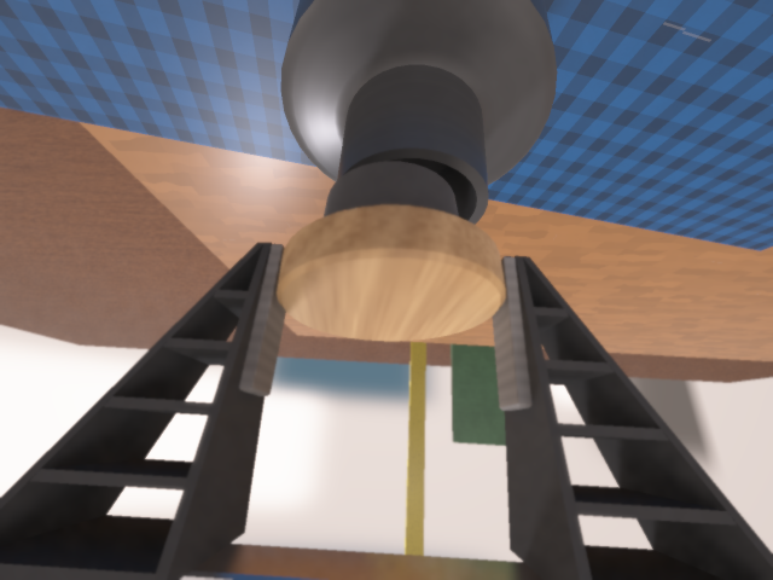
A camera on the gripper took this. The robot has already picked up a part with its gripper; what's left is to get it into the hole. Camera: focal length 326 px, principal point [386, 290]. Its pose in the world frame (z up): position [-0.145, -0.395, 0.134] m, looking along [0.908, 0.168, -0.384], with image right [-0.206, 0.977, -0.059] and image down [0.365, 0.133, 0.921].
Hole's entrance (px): [410, 207]
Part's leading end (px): [391, 210]
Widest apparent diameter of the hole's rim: 130 px
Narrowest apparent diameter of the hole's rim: 82 px
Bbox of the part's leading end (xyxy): [327, 161, 455, 245]
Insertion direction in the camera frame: [0.06, -0.92, 0.38]
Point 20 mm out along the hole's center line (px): [407, 276]

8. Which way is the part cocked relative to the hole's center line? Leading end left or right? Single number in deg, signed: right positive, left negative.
-3

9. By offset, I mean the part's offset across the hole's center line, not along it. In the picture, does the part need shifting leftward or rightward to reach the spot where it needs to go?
It needs shifting rightward.

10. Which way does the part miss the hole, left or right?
left

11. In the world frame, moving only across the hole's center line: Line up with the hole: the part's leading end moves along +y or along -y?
+y

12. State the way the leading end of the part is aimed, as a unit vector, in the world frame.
[0.05, -0.04, -1.00]

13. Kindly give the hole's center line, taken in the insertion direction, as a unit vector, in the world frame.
[0.00, 0.00, -1.00]

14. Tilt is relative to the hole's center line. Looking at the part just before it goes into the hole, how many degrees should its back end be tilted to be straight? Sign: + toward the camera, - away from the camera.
-2°

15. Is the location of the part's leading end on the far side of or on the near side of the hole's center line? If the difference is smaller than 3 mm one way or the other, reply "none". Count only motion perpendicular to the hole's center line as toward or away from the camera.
Near side
